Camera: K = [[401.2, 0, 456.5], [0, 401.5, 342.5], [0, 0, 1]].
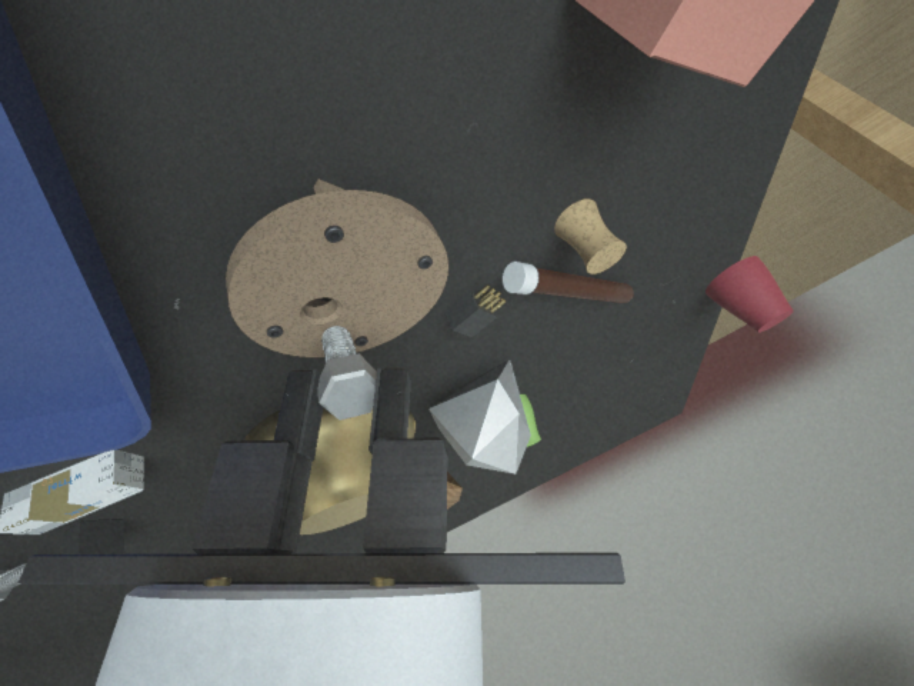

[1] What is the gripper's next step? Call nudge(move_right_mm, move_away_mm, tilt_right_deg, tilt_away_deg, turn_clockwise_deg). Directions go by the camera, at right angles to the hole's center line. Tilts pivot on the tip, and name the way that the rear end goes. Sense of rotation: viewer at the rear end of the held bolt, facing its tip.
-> nudge(-2.1, -12.2, 1, 26, 0)
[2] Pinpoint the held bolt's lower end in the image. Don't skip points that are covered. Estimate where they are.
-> (336, 337)
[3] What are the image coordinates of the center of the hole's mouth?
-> (321, 311)
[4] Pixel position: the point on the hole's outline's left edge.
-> (304, 315)
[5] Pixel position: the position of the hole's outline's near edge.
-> (318, 301)
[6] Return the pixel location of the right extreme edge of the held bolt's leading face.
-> (349, 334)
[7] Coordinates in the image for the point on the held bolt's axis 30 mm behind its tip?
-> (349, 386)
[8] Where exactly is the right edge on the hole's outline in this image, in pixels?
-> (338, 307)
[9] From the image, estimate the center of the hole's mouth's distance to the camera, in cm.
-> 14.0 cm
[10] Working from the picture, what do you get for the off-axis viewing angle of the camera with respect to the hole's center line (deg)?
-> 51°
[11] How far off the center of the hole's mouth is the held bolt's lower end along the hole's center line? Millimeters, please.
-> 3 mm
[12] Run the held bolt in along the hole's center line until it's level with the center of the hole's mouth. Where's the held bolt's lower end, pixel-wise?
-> (334, 330)
